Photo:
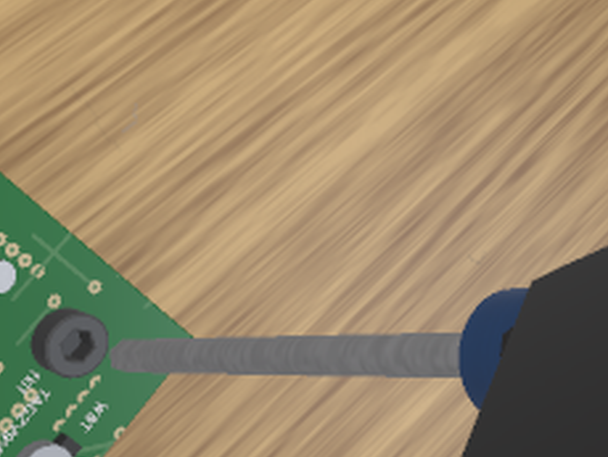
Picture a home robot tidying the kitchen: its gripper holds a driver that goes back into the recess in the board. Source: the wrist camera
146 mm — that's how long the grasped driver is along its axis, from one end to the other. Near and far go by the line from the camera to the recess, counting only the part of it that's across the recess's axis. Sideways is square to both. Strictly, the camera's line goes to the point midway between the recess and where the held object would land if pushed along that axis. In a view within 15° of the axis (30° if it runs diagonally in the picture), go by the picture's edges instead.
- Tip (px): (123, 355)
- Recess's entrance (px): (78, 346)
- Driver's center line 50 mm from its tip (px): (315, 355)
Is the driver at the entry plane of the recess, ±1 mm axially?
No
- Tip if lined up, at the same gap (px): (117, 362)
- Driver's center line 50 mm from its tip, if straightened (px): (302, 430)
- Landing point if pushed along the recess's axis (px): (83, 339)
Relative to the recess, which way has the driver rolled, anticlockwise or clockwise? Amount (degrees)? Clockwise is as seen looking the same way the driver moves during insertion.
Clockwise, 10°
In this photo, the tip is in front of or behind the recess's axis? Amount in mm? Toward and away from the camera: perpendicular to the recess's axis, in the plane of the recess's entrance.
0 mm
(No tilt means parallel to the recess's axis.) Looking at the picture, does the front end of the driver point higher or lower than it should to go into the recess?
lower
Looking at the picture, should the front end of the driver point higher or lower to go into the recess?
higher
